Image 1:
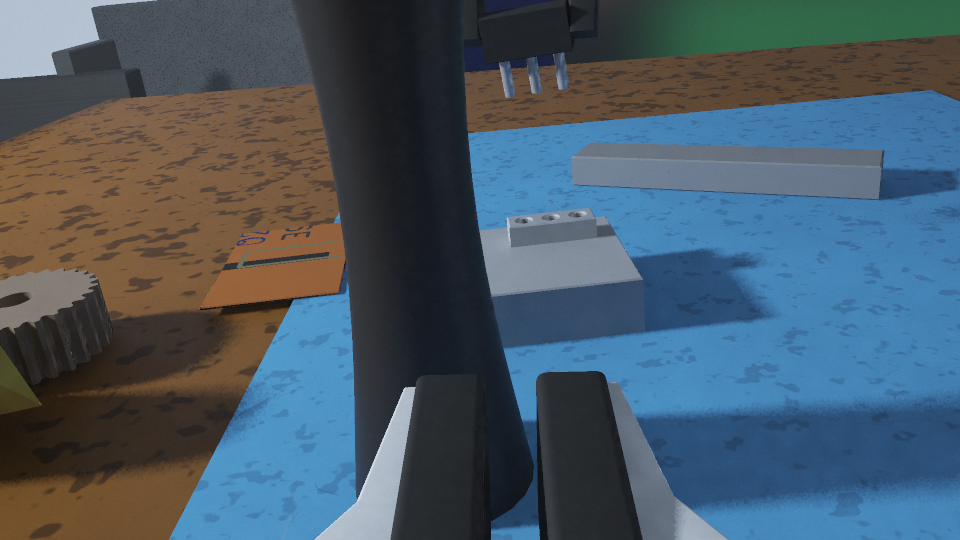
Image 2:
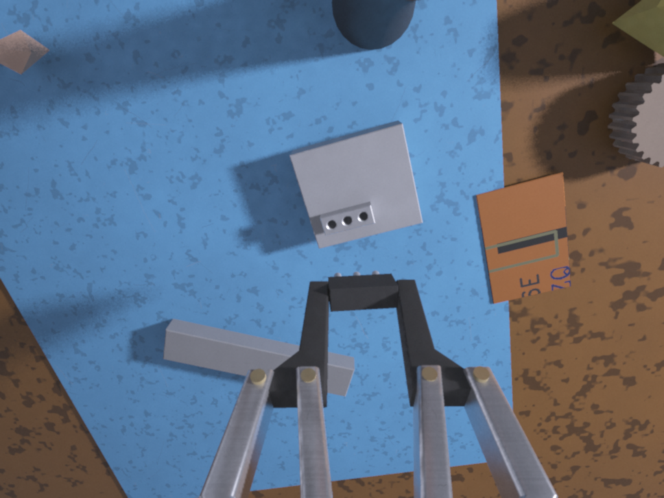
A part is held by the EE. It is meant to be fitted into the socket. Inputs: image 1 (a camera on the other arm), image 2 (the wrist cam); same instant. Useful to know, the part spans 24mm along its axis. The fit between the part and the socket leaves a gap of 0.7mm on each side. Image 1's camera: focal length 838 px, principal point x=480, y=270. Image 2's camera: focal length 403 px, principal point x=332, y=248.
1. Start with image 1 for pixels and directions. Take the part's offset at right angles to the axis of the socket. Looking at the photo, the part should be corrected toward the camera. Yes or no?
Yes
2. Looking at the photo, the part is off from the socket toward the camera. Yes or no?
No
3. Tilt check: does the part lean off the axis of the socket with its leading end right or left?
Right
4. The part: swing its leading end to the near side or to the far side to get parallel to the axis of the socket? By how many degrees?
Near side, 4°
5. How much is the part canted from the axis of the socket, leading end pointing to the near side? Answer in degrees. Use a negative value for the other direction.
-4
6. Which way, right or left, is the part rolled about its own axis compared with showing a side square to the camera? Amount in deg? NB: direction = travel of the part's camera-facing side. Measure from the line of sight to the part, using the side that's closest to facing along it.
Left, 9°
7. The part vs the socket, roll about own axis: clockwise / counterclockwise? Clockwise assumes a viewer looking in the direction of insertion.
Clockwise
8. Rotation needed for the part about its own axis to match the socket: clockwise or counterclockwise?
Counterclockwise
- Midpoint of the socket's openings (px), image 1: x=550, y=217
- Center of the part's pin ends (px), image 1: x=537, y=91
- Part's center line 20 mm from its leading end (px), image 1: x=525, y=23
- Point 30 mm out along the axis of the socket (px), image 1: x=543, y=117
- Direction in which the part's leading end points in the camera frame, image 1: [0.20, 0.87, 0.45]
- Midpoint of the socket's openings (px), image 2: x=347, y=220
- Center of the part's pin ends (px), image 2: x=356, y=275
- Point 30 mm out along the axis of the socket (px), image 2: x=348, y=244
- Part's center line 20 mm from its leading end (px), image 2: x=362, y=294
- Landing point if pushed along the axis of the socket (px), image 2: x=354, y=243
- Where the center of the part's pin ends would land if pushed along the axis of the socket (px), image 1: x=545, y=204
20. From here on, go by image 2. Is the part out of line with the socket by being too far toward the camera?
No
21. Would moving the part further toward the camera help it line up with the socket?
Yes
